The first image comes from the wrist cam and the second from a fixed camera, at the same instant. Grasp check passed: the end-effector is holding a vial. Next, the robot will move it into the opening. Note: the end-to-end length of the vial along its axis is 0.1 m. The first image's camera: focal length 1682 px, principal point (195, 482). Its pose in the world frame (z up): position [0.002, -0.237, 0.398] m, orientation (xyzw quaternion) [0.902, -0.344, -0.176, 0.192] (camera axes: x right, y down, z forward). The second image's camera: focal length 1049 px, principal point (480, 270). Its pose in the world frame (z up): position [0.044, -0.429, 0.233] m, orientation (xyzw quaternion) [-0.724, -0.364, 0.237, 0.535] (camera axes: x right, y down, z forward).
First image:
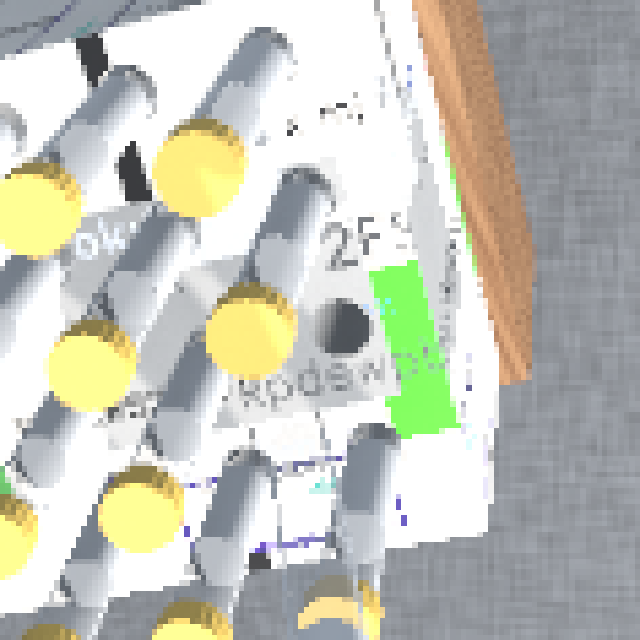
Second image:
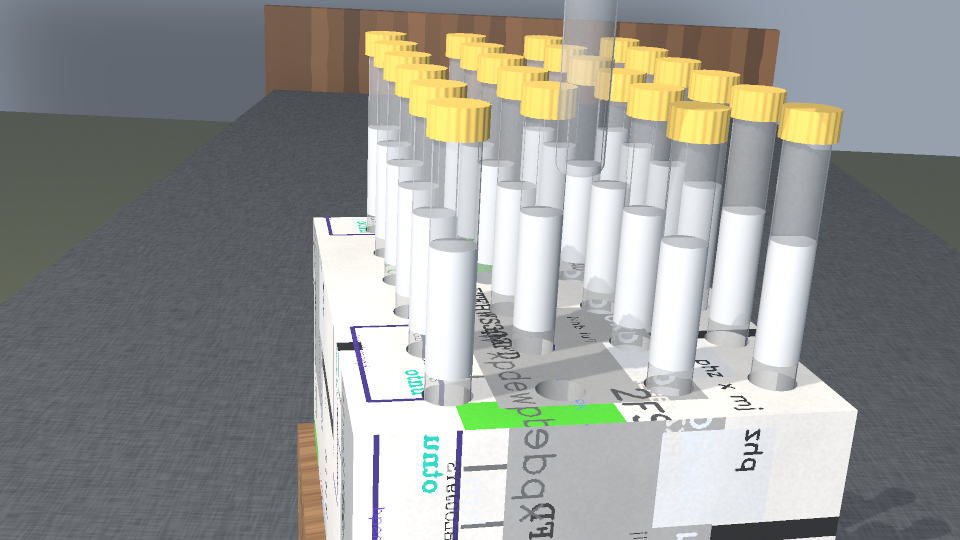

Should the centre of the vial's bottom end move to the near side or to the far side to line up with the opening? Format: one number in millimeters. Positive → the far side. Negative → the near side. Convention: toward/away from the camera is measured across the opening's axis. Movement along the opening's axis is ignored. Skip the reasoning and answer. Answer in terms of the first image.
+0.1

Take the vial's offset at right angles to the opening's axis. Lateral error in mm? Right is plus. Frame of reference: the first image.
-1.0 mm
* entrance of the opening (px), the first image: (340, 328)
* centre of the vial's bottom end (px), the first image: (298, 448)
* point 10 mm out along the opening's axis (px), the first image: (333, 352)
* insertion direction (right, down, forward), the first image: [0.19, -0.47, 0.86]
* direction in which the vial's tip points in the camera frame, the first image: [-0.02, -0.48, 0.88]
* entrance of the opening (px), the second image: (560, 390)
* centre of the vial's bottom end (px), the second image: (579, 168)
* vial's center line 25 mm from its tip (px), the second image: (589, 33)
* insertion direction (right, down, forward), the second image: [-0.05, 0.95, 0.31]
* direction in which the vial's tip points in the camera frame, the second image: [-0.02, 0.87, 0.50]
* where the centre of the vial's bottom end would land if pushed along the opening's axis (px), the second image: (562, 388)
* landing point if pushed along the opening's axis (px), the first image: (334, 325)

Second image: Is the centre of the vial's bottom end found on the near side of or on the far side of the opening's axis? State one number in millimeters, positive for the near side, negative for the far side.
-0.9

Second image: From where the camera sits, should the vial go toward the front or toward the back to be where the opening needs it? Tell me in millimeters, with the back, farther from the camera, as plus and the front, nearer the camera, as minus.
-0.9 mm
